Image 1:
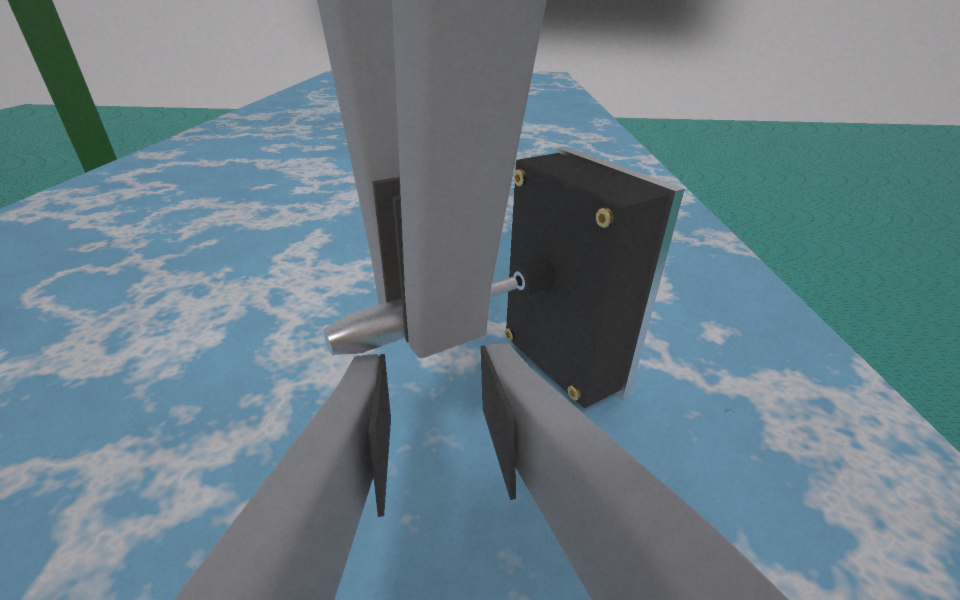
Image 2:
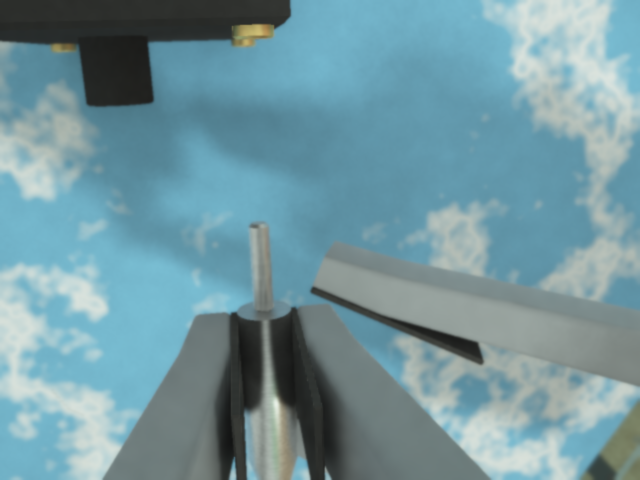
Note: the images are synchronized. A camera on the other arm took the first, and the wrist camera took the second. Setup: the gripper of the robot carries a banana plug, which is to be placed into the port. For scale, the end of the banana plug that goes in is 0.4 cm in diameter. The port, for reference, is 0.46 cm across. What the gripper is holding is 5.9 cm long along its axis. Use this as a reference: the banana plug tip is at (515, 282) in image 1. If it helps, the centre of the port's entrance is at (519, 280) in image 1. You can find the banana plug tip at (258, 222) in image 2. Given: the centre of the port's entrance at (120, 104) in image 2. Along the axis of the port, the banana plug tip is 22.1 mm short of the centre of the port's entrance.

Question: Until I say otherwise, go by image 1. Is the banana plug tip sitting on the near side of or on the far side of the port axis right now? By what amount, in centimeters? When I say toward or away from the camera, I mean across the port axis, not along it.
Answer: Near side, 3.2 cm
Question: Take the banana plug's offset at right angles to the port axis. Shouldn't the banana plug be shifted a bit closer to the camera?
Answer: No
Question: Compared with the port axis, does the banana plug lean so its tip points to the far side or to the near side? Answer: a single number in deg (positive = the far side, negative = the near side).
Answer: 0
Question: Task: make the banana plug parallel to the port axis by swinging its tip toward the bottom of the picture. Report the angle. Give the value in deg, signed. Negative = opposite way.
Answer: 0
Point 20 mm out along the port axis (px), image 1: (476, 294)
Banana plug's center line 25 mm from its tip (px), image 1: (444, 305)
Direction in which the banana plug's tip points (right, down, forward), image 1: [0.85, -0.28, 0.45]
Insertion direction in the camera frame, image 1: [0.85, -0.28, 0.45]
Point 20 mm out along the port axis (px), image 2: (132, 199)
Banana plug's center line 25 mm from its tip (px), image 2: (266, 341)
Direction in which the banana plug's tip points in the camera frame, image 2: [-0.03, -0.96, -0.28]
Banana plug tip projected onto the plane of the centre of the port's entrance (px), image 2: (251, 105)
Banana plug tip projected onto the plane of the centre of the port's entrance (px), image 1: (569, 265)
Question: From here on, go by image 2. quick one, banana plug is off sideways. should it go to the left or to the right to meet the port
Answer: to the left
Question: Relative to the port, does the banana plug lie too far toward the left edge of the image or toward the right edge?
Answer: It lies too far toward the right edge.
